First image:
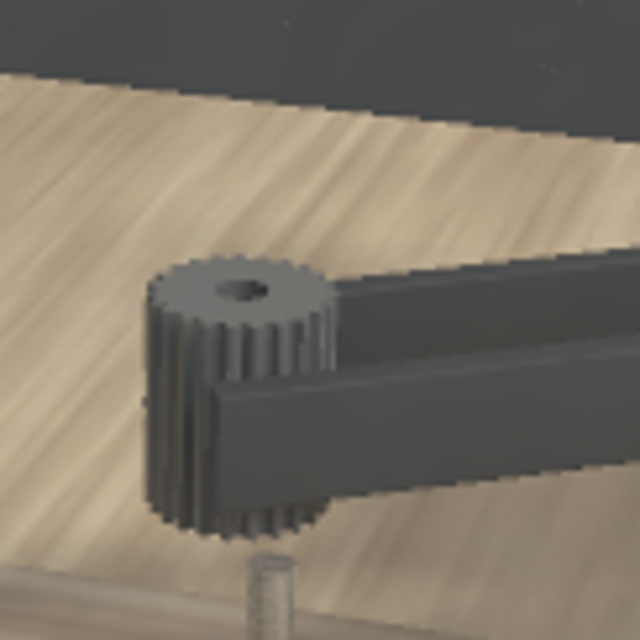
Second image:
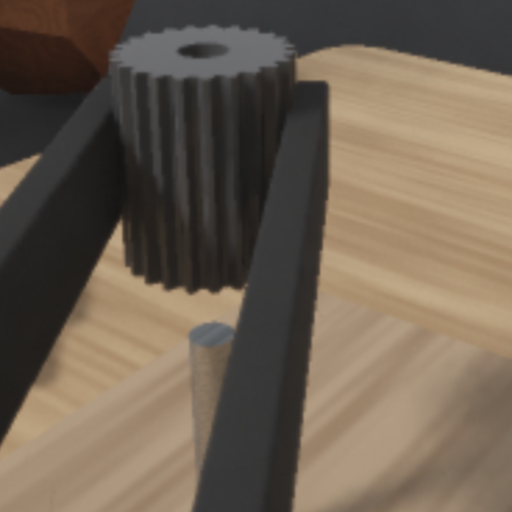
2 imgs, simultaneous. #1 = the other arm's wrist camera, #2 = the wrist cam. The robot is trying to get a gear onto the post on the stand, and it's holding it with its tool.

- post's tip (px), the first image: (271, 562)
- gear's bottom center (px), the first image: (237, 498)
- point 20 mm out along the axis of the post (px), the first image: (276, 393)
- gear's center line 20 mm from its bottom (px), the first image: (241, 325)
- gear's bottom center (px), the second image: (212, 250)
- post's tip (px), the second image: (211, 334)
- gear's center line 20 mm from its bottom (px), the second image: (205, 85)
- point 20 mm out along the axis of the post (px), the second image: (204, 172)
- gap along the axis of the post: 8.4 mm
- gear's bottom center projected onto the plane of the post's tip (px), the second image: (215, 314)
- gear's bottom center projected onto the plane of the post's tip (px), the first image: (235, 568)
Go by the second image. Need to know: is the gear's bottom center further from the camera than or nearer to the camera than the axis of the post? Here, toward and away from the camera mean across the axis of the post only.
further
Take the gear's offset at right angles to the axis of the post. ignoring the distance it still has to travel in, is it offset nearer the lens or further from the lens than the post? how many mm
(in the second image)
further from the lens, 4.1 mm
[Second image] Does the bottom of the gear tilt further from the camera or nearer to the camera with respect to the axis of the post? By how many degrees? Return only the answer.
0°
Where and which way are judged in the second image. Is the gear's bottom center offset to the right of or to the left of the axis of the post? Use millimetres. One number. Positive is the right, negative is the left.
0.5
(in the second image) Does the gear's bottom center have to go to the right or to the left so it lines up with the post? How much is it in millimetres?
left, 0.5 mm
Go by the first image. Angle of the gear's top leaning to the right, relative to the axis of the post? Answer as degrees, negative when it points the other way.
0
